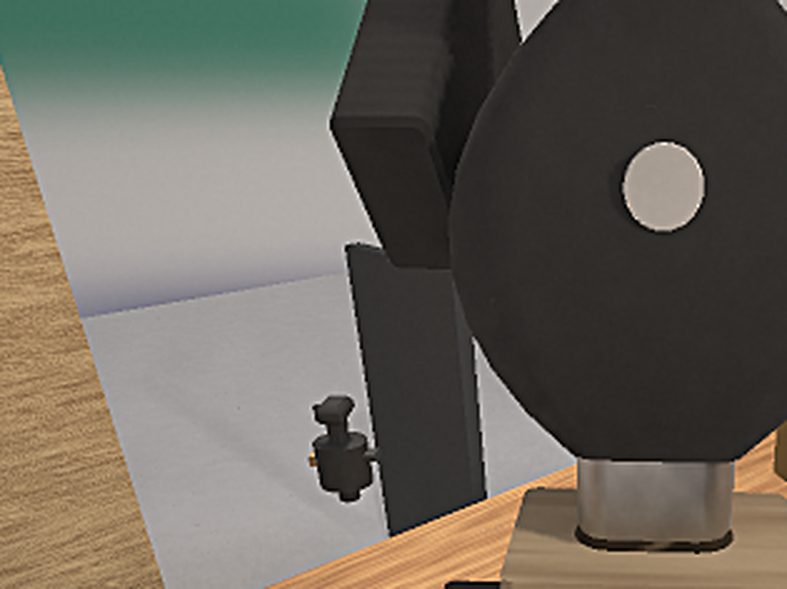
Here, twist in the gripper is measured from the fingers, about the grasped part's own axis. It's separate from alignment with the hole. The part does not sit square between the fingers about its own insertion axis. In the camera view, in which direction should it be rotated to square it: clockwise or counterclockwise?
Clockwise
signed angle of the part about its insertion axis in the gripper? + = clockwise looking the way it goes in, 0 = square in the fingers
-6°
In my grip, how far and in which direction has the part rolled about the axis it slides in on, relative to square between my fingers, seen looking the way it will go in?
6° counterclockwise
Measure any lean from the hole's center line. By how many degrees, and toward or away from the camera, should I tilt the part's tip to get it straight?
7 degrees, away from the camera.
